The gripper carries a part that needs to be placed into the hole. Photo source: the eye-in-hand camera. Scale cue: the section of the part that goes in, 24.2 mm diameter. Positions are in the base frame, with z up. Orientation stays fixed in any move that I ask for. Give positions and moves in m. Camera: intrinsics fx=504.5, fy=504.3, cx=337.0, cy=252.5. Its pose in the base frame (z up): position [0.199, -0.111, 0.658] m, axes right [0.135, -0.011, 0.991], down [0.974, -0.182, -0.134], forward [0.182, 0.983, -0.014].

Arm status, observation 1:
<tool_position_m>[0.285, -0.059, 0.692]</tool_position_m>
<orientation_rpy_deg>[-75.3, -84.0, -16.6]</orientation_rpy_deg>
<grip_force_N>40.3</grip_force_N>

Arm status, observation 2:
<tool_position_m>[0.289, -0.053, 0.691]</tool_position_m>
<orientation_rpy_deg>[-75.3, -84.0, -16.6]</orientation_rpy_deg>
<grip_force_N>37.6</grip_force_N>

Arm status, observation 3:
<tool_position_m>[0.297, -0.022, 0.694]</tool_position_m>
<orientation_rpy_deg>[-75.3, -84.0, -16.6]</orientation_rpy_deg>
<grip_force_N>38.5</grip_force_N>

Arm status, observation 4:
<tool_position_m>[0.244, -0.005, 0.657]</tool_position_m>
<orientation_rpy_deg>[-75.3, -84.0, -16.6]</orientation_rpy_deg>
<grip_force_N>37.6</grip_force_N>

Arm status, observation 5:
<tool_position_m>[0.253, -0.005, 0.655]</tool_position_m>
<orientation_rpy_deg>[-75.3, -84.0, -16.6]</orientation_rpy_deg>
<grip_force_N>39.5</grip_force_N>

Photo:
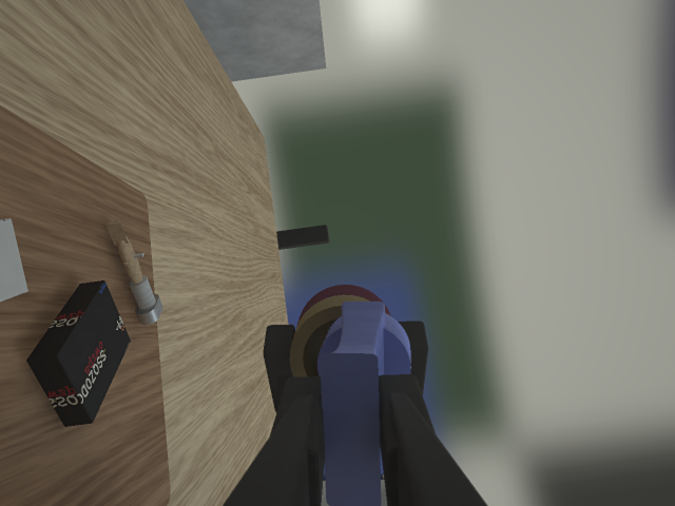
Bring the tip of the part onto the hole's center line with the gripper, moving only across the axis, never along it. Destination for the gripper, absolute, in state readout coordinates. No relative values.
[0.256, -0.005, 0.648]

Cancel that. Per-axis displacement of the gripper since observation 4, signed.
[0.009, 0.000, -0.002]

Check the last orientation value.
[-75.3, -84.0, -16.6]
